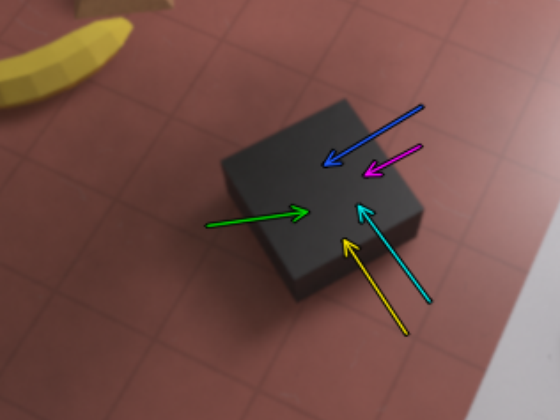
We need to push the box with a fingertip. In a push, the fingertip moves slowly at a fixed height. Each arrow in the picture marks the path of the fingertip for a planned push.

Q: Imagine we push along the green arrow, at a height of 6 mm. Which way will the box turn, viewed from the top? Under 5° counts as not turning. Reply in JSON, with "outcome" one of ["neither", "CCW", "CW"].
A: {"outcome": "neither"}

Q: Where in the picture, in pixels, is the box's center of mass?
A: [321, 200]

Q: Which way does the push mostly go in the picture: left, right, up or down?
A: right

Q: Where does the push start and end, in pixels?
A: From [207, 225] to [306, 211]
